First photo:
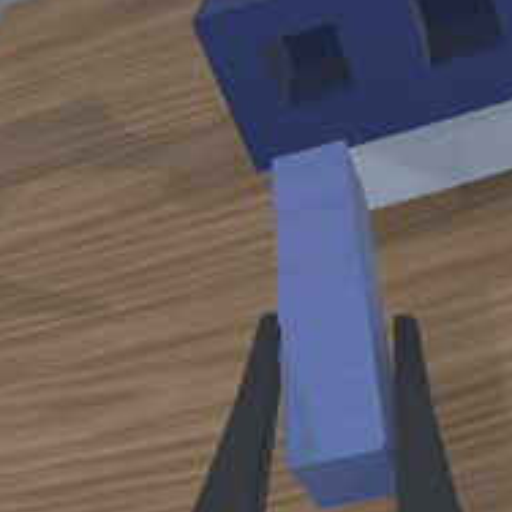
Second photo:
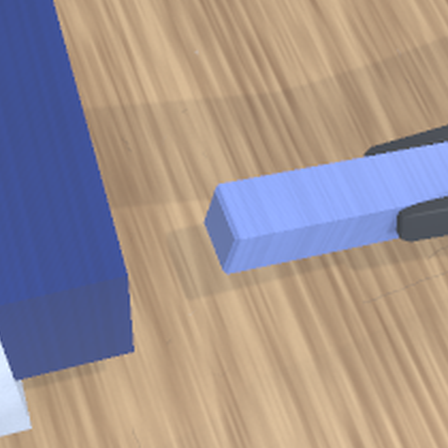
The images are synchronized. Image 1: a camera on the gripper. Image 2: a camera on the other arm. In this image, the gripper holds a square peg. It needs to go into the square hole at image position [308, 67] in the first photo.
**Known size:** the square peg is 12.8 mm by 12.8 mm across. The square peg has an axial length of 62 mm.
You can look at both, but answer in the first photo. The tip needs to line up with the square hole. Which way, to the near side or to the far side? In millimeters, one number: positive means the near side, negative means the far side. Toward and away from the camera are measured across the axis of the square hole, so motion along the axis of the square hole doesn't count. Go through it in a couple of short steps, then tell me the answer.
The first photo: tip at (319, 174), square hole at (308, 67)
The second photo: tip at (218, 230), square hole at (107, 226)
Let g be the gap along the axis, d the offset away from the first photo's camera, and s the offset to the right in the first photo
s ≈ 4.5 mm
In the first photo it looks 17.9 mm out along the axis: 0.42 g + 0.91 d - 0.03 s = 17.9
In the second photo it looks 20.6 mm out along the axis: 1.0 g - 0.04 d - 0.05 s = 20.6
Solving: g = 21.2 mm, d = 10.0 mm
=> 10.0

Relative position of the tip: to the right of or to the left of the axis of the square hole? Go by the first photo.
Right

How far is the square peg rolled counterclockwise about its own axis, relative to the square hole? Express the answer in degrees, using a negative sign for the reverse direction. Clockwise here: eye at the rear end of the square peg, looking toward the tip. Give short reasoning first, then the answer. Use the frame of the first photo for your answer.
Across its tip, its midline runs from (288, 182) to (350, 165)
Matched to the square hole, that would run from (288, 183) to (350, 164)
So it's rolled about 2° clockwise
=> -2

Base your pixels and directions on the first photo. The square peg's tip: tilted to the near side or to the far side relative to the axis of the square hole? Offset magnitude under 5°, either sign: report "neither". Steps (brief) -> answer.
If it were straight, the square peg would be seen about 31° from end-on
It's seen about 40° from end-on
Its rear end leans 40 - 31 = 9° to the far side, so its tip points to the near side
=> Near side

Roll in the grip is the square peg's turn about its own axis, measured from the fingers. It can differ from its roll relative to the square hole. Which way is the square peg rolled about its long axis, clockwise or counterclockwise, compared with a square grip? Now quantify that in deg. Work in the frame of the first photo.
16° counterclockwise

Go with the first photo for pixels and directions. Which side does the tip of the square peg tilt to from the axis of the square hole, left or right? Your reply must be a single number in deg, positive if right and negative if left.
-8

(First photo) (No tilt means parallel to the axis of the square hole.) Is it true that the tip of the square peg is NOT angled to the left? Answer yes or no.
no
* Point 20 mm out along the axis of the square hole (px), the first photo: (300, 116)
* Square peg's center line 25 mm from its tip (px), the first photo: (329, 277)
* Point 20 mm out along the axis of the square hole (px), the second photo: (213, 202)
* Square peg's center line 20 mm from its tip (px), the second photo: (312, 212)
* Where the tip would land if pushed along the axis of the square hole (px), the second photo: (111, 255)
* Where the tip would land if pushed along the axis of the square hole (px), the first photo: (325, 117)

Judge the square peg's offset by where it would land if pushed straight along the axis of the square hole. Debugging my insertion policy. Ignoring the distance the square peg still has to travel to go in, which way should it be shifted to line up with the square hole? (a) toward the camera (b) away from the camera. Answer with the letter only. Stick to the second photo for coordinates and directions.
a

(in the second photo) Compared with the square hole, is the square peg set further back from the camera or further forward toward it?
Further back
